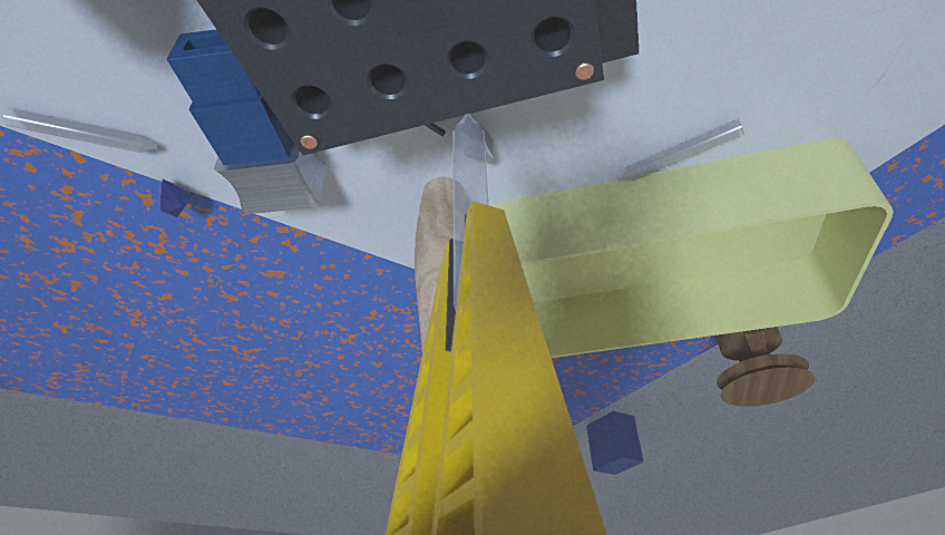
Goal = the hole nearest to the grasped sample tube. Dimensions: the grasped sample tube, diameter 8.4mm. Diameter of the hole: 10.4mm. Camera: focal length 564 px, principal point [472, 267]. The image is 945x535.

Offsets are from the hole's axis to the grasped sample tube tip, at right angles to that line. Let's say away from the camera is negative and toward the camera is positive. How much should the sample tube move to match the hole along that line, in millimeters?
+2.6 mm
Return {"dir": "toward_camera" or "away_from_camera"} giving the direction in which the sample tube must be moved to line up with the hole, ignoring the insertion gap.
{"dir": "toward_camera"}
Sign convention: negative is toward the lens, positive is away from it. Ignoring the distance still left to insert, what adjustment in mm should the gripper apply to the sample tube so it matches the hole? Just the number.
-2.6
